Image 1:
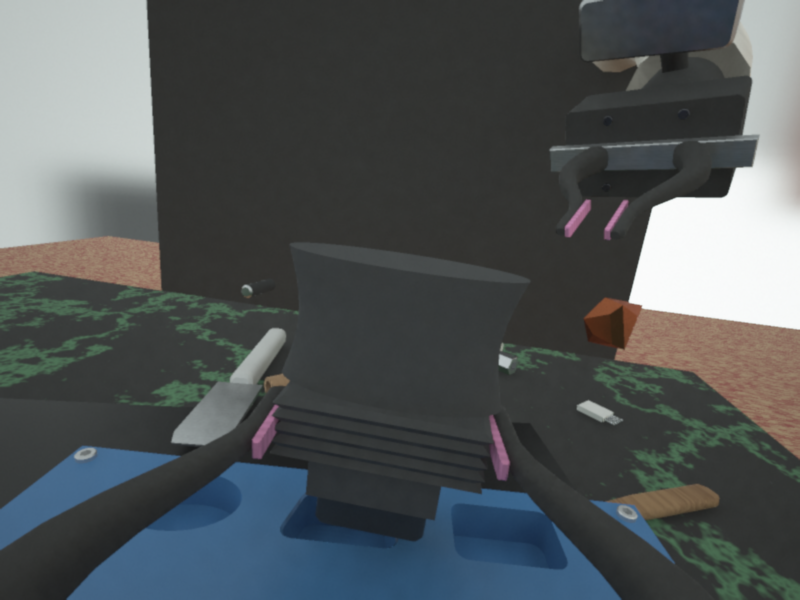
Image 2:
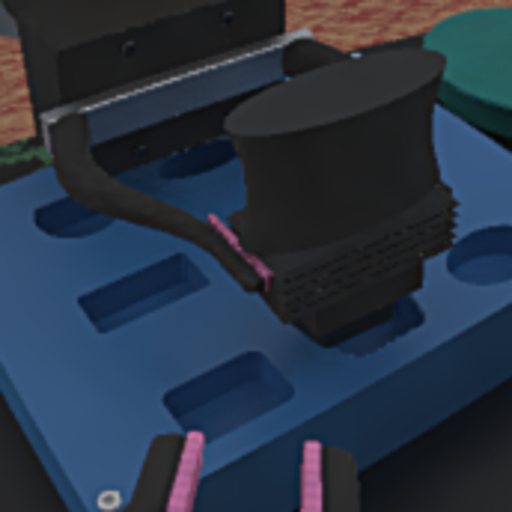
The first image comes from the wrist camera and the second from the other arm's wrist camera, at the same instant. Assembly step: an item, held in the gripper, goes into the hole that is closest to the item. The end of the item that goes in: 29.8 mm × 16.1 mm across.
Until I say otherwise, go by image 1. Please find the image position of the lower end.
[372, 510]

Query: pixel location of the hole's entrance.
[342, 516]

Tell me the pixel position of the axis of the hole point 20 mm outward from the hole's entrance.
[347, 457]

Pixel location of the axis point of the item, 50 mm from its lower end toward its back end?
[395, 350]

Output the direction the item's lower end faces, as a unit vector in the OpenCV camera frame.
[-0.13, 0.95, 0.28]

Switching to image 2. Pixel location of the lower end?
[345, 316]

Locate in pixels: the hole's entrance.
[373, 319]

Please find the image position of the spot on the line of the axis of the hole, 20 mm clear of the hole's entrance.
[377, 267]

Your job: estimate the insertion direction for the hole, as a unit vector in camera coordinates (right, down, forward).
[0.02, 0.76, 0.65]

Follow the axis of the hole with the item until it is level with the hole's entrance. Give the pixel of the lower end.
[345, 328]

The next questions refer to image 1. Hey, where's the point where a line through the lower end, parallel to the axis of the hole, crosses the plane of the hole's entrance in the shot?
[371, 524]

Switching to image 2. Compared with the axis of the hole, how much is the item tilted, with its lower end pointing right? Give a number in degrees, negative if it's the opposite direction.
2.1

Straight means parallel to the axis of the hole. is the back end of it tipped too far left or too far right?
left

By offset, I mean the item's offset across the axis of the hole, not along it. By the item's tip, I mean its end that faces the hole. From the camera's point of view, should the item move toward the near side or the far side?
Toward the far side.

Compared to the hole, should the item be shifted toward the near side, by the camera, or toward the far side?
Toward the far side, 4 mm.

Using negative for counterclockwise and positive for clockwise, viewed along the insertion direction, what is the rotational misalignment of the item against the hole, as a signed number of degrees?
+4.6°

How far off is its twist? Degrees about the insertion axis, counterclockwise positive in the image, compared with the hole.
-4.6

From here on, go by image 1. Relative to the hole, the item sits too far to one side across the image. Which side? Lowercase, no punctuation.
right
